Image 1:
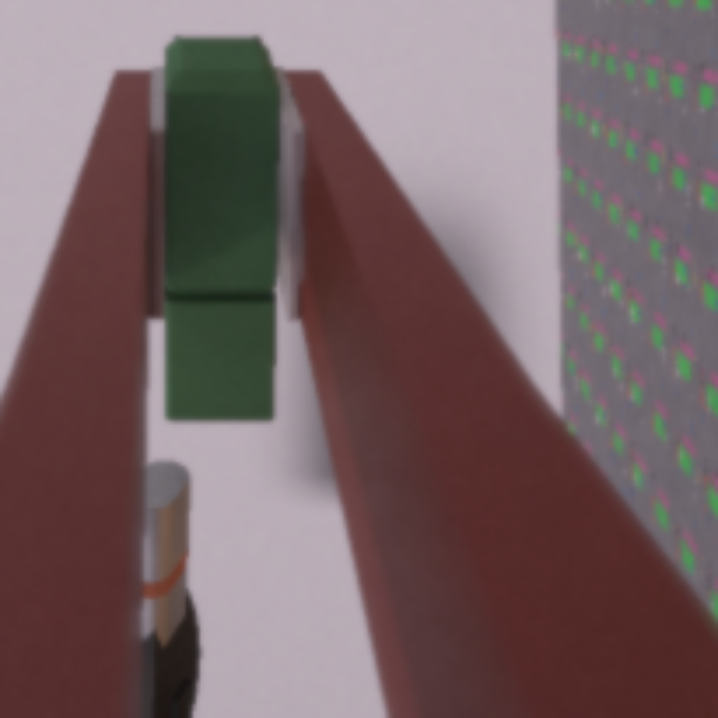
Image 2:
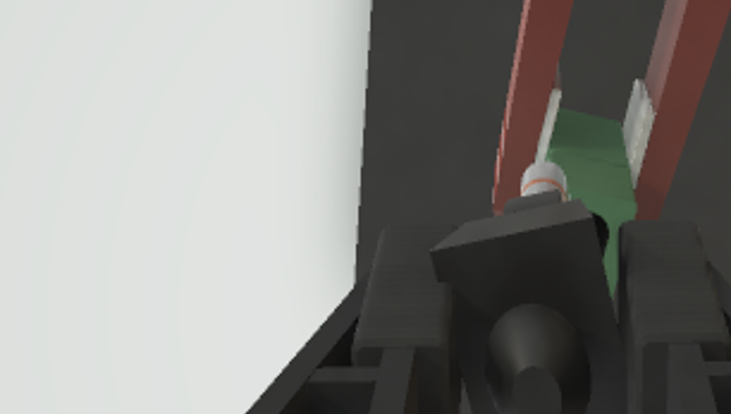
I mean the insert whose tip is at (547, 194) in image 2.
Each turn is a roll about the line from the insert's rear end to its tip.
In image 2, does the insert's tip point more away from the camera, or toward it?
Away
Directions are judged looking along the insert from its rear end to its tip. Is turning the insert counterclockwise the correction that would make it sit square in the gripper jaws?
No
